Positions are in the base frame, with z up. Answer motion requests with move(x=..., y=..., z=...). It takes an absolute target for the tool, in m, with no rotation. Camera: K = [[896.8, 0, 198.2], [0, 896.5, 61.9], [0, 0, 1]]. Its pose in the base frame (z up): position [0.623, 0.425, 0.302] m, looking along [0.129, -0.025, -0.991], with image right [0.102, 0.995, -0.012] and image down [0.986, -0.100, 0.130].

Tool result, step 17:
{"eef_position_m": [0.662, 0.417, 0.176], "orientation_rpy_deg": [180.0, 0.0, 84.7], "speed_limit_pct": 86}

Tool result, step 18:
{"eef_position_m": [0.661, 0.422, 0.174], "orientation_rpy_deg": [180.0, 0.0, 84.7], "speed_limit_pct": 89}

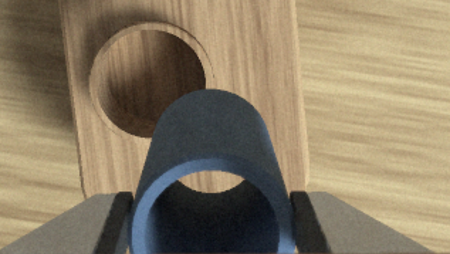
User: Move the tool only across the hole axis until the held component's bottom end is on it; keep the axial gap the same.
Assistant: move(x=0.653, y=0.409, z=0.174)

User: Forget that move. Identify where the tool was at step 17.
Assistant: [0.662, 0.417, 0.176]

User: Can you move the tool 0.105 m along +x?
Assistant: move(x=0.766, y=0.422, z=0.174)
